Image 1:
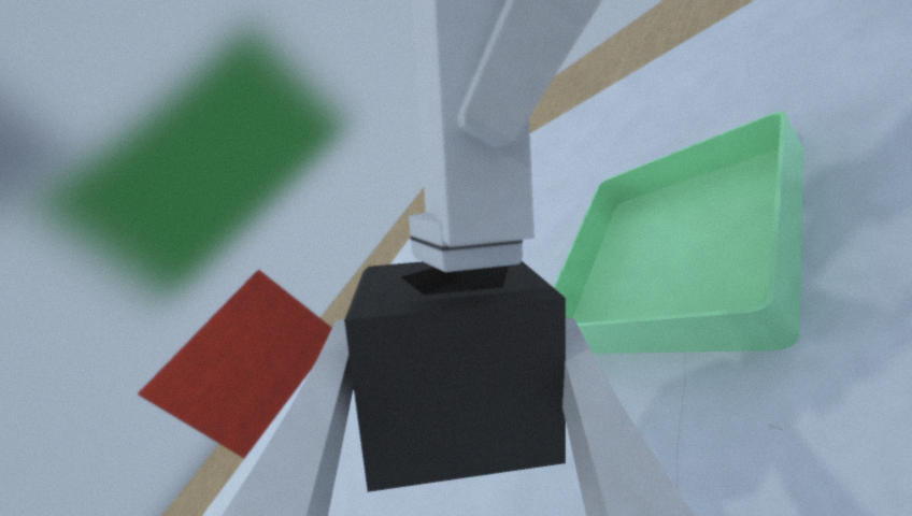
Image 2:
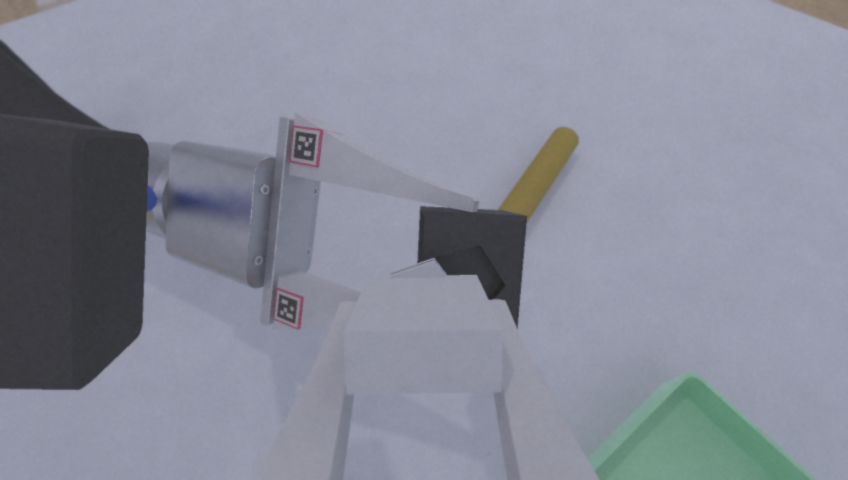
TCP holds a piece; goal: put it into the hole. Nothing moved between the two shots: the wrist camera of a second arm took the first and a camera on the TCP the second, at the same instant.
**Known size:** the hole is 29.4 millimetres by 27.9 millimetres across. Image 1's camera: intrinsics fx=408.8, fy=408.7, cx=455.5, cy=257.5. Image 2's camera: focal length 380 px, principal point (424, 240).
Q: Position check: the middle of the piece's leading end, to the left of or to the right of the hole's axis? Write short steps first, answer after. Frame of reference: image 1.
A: Tip at (471, 256), hole at (457, 276)
Gap along the axis ≈ 8.7 mm
Pushed straight in, it lands at (473, 294)
Its miss has a component of 15.4 px to the right
Scale that way ≈ 4.18 px/mm
Offset = 15.4 / 4.18 = 3.7 mm
=> Right
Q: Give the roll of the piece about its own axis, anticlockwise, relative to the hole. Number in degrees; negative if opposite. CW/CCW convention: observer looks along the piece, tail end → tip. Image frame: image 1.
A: +4
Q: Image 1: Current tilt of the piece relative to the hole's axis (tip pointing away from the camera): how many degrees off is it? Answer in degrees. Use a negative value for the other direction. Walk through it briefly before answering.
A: Tip at (471, 256)
30 mm back along its center line: (463, 110)
If it were straight, that would be at (463, 110)
The difference has a component of 0.0 px further from the camera
At about 0.6 px/mm, that's 0.0 / 0.6 = 0.0 mm
Its tail end leans asin(0.0 / 30) = 0° that way
=> 0
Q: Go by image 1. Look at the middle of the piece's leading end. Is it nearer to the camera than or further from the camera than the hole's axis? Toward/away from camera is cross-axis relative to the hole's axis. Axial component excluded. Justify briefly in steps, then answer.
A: Image 1: tip at (471, 256), hole at (457, 276)
Image 2: tip at (422, 292), hole at (464, 283)
Let g be the gap along the axis, d the offset away from image 1's camera, and s the offset to the right in image 1
s ≈ 3.7 mm
In image 1 it looks 4.1 mm out along the axis: 0.96 g + 0.28 d - 0.01 s = 4.1
In image 2 it looks -14.5 mm across the axis (right is positive): 0.82 d - 0.57 s = -14.5
Solving: g = 8.7 mm, d = -15.1 mm
=> Nearer
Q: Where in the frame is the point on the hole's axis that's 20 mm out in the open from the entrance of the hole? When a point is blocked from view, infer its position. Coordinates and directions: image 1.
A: (452, 198)
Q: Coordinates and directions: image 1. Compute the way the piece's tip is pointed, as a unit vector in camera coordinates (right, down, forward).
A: [0.06, 0.97, 0.23]
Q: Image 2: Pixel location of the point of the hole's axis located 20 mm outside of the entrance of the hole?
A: (471, 298)
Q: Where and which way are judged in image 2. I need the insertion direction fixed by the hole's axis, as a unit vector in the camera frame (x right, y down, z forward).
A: [-0.01, -0.13, 0.99]
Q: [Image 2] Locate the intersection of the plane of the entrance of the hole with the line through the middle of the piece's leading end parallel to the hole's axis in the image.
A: (422, 286)
